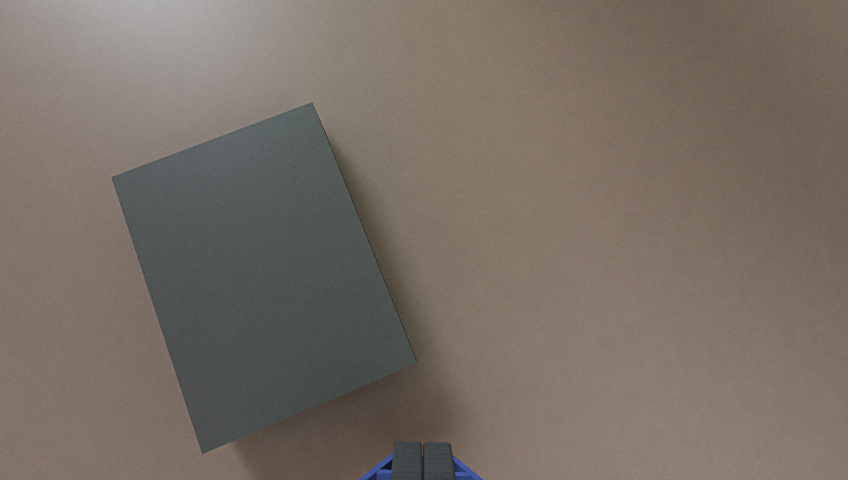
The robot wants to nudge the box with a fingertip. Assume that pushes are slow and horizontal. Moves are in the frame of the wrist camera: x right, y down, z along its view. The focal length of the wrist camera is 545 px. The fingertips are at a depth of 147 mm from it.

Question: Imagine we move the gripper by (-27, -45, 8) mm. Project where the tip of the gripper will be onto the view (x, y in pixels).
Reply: (327, 287)

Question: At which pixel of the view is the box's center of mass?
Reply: (270, 272)

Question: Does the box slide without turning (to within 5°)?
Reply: No.

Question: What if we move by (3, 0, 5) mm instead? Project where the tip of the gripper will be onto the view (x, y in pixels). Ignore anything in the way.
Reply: (433, 450)
